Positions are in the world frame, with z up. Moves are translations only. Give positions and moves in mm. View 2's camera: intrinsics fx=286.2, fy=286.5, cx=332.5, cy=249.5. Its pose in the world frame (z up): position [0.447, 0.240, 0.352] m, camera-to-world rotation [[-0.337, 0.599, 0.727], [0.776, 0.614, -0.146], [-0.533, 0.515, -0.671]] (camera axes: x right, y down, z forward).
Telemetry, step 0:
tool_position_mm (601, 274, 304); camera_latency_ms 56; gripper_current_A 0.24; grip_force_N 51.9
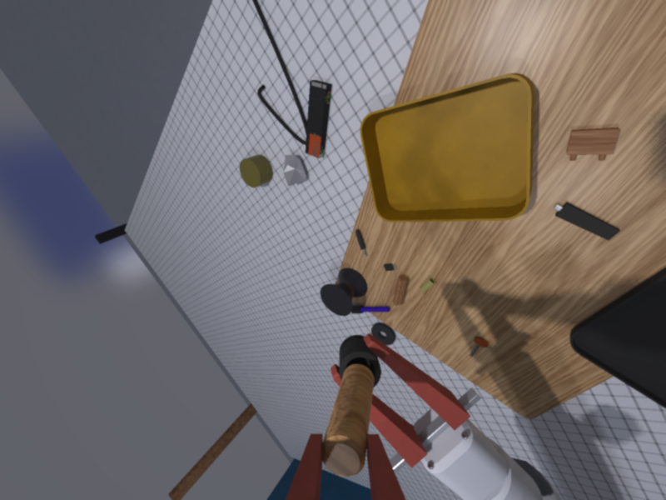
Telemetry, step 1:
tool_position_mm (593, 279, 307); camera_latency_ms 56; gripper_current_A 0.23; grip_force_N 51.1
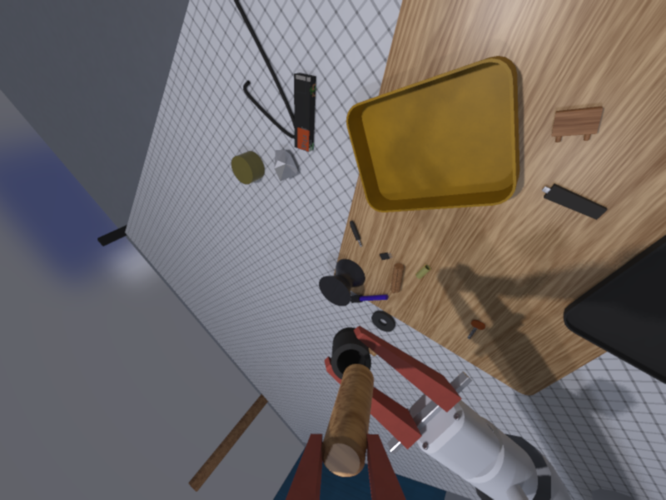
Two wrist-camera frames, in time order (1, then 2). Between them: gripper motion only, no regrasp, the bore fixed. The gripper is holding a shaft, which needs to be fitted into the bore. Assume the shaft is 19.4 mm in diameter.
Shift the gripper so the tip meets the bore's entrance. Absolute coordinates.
(601, 272, 299)
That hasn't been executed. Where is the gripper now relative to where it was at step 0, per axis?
(-8, 5, 3)
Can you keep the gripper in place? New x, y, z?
(593, 279, 307)
